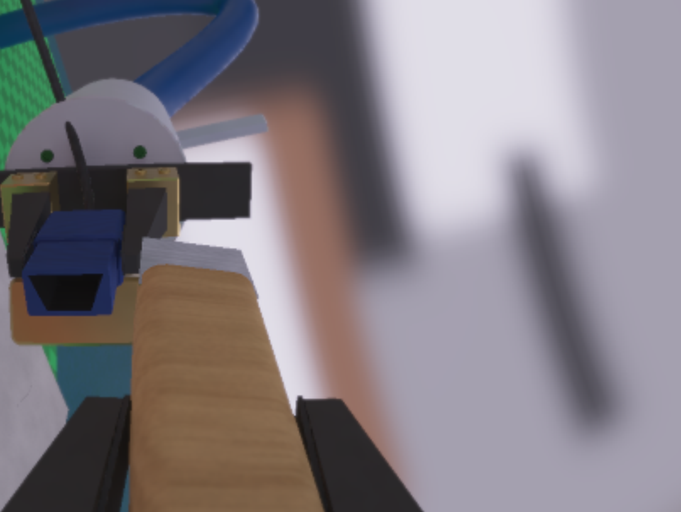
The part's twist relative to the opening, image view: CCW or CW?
CW

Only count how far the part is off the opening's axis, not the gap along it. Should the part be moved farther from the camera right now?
Yes

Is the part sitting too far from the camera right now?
No

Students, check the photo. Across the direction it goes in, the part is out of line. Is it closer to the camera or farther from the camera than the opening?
Closer

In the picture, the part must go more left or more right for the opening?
More left
